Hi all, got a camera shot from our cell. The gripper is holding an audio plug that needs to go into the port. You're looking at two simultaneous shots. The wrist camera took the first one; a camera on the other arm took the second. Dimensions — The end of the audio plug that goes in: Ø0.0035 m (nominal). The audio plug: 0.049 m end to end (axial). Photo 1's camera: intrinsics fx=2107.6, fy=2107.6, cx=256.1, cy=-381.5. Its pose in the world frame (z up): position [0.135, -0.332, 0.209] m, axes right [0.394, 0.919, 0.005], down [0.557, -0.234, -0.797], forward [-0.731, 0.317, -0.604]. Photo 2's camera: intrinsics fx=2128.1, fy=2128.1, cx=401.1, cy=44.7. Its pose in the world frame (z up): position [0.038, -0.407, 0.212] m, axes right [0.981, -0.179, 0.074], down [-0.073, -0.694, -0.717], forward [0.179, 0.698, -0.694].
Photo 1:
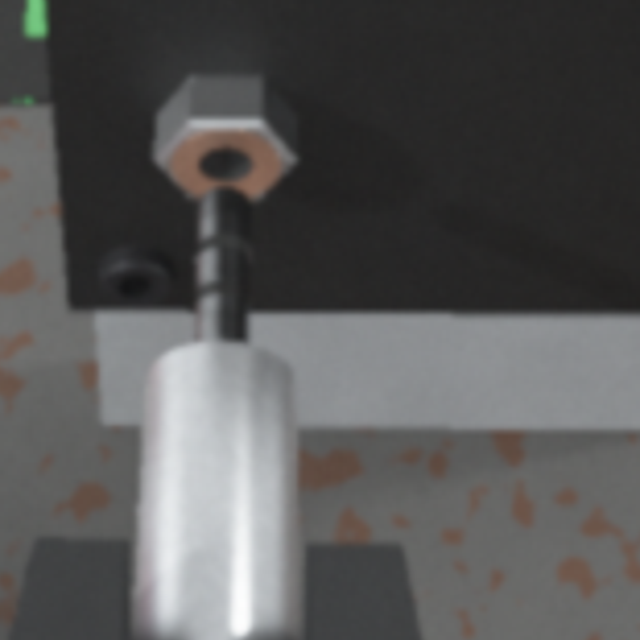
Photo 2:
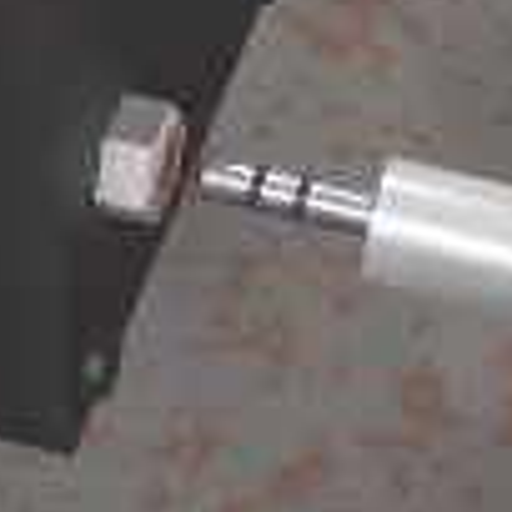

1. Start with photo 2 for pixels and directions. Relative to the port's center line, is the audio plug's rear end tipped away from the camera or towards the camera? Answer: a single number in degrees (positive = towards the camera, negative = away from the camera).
-1
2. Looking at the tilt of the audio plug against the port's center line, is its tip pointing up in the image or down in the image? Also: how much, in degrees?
up, 1°
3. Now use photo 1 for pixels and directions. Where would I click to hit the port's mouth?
(225, 164)
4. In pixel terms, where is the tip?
(225, 195)
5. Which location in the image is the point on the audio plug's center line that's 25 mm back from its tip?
(217, 555)
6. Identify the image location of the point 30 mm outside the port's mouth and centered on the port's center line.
(216, 589)
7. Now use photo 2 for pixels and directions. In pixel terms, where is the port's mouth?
(168, 165)
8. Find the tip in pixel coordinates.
(199, 173)
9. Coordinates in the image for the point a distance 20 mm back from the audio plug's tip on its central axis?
(454, 236)
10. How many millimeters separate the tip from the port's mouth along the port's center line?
2.5 mm
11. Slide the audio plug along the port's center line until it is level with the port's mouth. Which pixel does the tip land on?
(168, 166)
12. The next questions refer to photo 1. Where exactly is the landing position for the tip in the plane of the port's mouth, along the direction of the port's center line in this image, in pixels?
(225, 166)
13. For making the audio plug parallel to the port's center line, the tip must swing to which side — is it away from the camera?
yes
